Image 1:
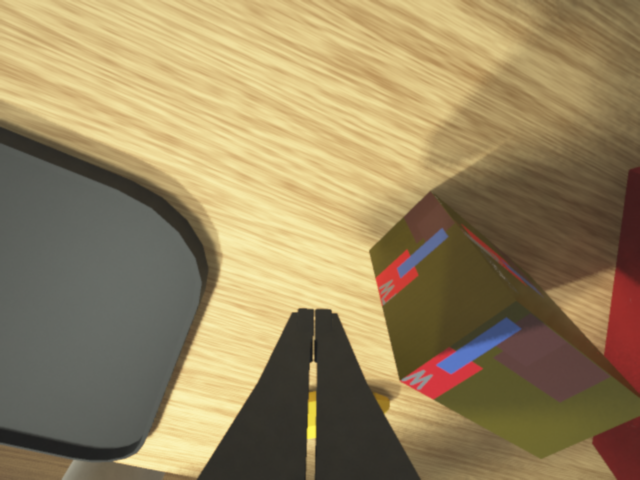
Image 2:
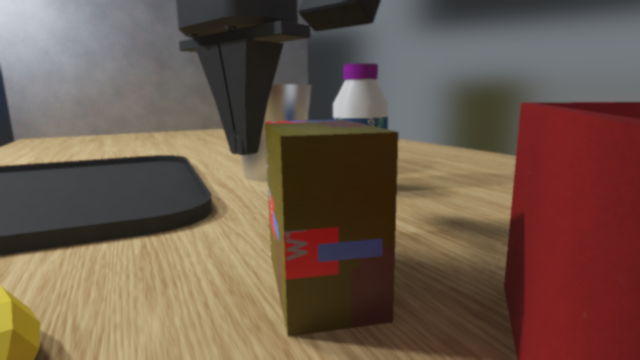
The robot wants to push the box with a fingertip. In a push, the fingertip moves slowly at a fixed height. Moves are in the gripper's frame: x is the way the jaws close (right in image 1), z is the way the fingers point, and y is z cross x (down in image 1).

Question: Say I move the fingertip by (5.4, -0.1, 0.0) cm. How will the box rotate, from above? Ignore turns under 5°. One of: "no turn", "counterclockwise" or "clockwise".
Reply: clockwise
